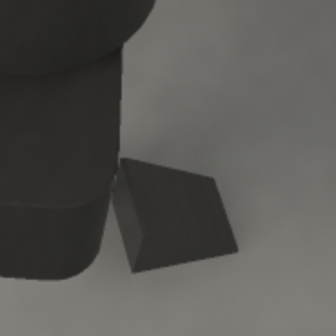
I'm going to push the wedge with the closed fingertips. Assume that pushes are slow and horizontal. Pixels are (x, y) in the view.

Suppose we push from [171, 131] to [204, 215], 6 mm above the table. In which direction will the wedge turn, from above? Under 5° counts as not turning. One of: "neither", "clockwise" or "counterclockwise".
clockwise
